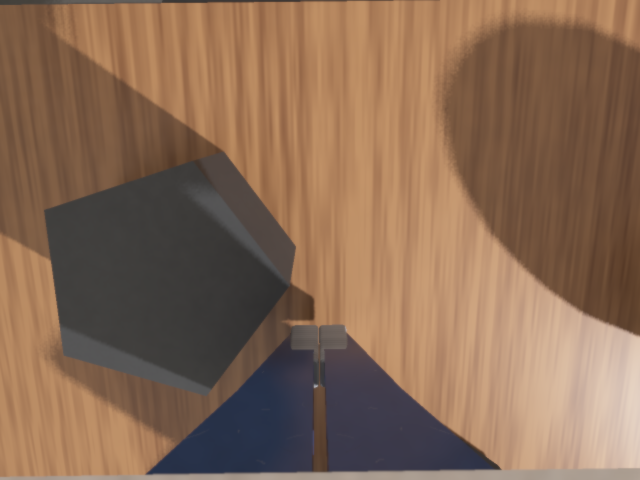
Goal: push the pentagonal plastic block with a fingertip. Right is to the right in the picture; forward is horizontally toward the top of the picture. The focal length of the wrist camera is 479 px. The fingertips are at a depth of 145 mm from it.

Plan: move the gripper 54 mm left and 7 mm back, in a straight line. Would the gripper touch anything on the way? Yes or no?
Yes
